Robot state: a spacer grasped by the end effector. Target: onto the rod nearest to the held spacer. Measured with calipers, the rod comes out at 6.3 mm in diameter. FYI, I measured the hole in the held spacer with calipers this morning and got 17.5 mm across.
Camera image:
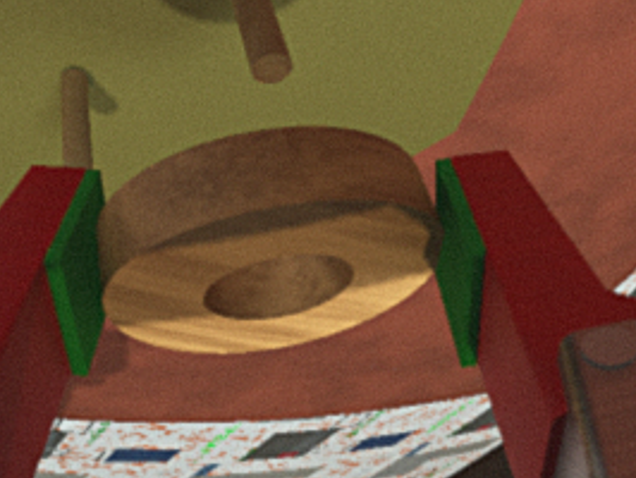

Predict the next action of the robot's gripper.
Tilt the spacer's back end 3 degrees to the near side, pivoting on its leading end. Shift the spacer 6.9 mm right. Then push it straight on.

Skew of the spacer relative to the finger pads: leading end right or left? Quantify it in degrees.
Left, 11 degrees

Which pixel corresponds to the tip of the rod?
(273, 73)

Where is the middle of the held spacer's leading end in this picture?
(262, 221)

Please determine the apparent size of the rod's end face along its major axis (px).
29 px

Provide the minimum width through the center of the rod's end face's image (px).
19 px

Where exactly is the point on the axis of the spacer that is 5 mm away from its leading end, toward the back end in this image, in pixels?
(270, 256)

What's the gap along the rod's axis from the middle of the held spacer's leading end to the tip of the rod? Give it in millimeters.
26.2 mm

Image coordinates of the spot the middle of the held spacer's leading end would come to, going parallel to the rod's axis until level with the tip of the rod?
(224, 74)

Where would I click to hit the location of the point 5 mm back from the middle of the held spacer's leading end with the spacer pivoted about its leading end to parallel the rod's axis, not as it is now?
(271, 254)
